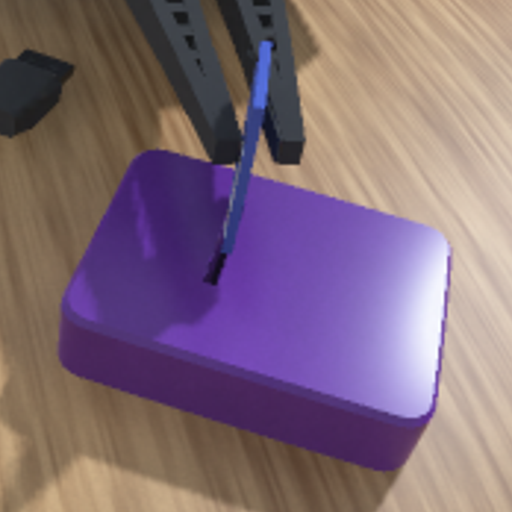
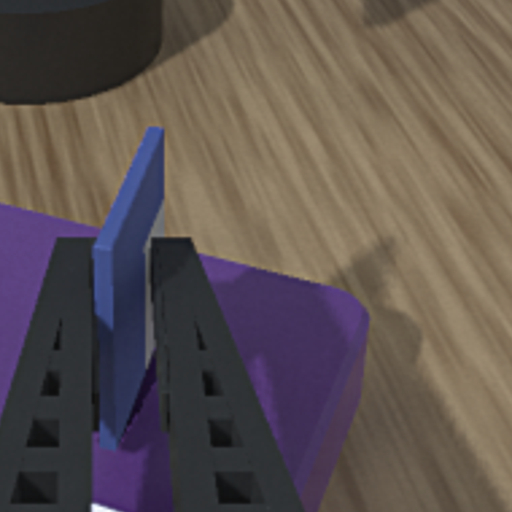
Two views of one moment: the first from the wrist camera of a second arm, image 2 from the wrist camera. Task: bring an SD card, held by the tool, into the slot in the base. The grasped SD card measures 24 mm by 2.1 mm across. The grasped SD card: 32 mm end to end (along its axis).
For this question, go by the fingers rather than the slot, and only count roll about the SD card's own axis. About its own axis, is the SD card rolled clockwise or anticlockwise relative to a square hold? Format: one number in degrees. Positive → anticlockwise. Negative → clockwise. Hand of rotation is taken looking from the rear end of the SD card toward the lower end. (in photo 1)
-17
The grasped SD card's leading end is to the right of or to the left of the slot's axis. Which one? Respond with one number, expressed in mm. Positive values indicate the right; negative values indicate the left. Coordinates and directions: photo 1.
0
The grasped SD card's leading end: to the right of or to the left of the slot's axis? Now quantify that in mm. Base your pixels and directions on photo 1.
0 mm
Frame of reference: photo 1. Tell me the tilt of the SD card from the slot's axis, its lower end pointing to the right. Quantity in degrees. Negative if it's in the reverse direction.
0
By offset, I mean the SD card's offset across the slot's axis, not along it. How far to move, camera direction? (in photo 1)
4 mm toward the camera.
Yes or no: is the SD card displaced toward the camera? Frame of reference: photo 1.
No
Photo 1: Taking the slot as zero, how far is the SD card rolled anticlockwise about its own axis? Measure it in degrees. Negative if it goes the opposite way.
7
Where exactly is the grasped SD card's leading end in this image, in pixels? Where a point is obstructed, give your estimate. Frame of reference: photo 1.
[232, 214]
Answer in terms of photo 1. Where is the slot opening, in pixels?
[225, 240]
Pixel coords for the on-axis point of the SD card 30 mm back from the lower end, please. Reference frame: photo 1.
[261, 82]
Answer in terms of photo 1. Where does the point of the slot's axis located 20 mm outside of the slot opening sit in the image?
[243, 160]
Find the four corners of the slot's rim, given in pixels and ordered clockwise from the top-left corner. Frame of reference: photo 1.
[233, 200], [244, 203], [216, 284], [204, 281]
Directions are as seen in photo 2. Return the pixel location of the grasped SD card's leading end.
[133, 381]
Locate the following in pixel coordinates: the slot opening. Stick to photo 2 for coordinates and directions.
[143, 382]
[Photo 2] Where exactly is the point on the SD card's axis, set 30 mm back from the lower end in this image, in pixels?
[131, 196]
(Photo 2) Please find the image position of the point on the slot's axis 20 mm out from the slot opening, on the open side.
[145, 261]
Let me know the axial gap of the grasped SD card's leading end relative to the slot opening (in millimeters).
3 mm
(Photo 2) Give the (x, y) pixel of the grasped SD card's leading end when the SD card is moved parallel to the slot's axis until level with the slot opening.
[133, 401]
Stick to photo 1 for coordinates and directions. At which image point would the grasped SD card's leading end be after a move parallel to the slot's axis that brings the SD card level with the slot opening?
[229, 227]
